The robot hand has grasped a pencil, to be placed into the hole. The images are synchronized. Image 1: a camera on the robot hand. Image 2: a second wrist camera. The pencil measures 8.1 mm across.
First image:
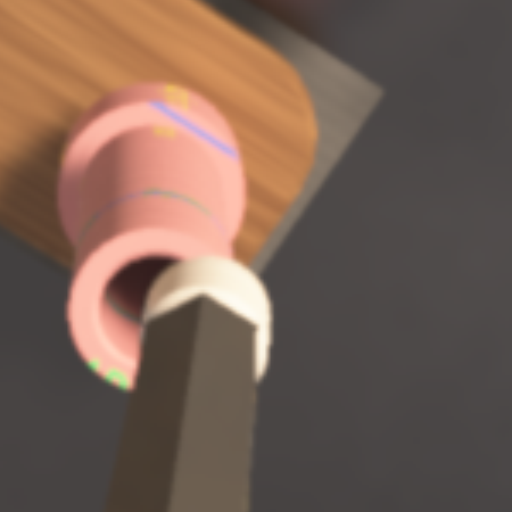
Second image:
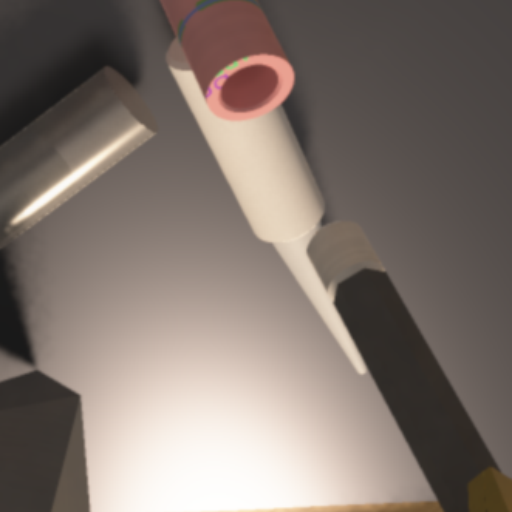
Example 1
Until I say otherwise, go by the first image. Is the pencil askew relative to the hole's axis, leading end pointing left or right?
right
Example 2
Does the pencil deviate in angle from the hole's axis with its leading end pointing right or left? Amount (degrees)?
4° right
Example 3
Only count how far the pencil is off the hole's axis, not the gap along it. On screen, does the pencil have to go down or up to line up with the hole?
Down
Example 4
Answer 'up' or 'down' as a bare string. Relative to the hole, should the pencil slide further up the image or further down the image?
down
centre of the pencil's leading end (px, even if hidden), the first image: [207, 311]
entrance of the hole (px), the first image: [154, 311]
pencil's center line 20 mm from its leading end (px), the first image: [193, 408]
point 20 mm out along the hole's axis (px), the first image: [157, 389]
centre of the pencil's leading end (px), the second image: [331, 236]
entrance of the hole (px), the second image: [250, 88]
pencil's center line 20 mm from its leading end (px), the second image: [395, 351]
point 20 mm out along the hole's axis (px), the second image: [302, 196]
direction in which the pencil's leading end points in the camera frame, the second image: [-0.43, -0.72, 0.54]
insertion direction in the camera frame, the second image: [-0.40, -0.77, 0.50]
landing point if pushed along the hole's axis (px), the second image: [271, 114]
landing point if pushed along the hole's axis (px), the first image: [199, 228]
